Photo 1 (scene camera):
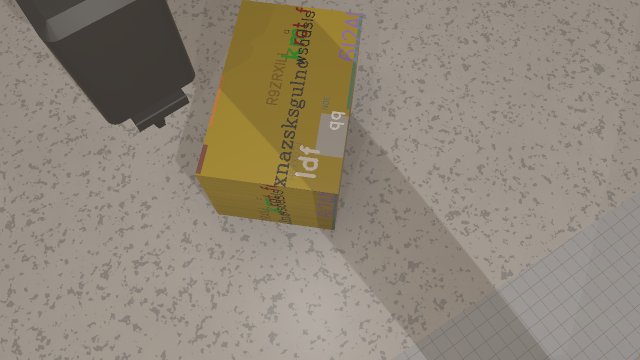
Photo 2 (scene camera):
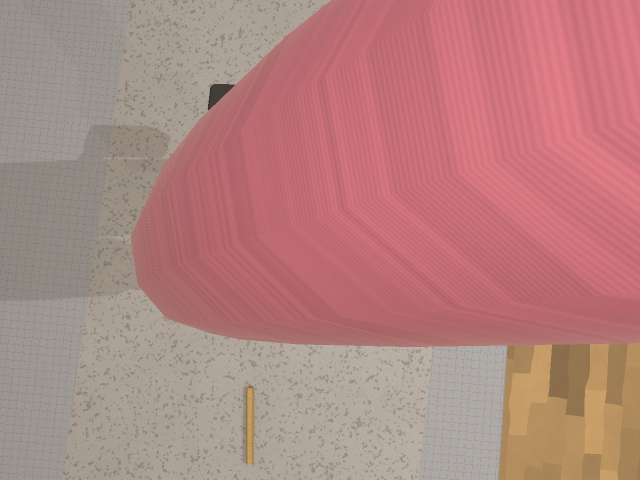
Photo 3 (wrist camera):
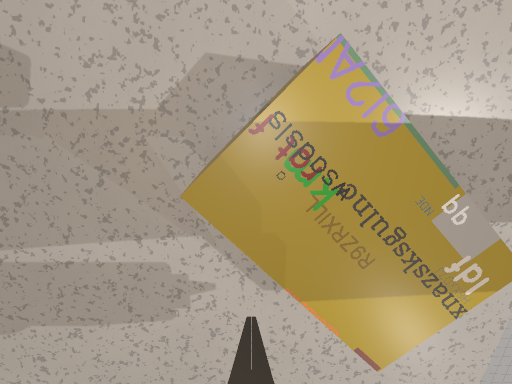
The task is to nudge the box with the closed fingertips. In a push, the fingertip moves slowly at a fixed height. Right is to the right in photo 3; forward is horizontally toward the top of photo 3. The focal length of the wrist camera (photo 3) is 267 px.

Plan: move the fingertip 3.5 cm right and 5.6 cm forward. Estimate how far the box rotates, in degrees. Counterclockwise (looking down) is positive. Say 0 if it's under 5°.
0

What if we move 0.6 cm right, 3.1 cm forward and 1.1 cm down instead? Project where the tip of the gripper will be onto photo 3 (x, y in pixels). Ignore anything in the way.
[262, 259]
